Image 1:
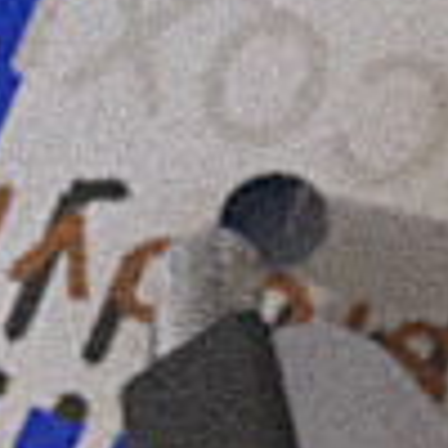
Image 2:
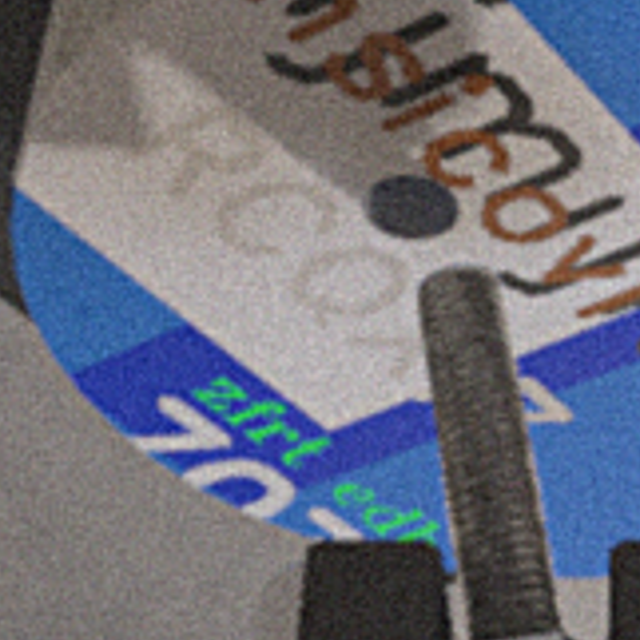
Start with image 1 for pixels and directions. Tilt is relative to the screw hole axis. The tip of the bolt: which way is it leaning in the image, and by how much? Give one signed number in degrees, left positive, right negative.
-11°

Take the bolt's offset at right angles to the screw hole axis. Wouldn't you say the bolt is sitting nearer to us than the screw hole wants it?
Yes

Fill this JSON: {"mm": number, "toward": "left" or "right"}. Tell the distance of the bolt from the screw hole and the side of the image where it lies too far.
{"mm": 4.0, "toward": "left"}

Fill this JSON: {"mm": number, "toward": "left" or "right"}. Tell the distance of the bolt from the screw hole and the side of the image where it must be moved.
{"mm": 4.0, "toward": "right"}
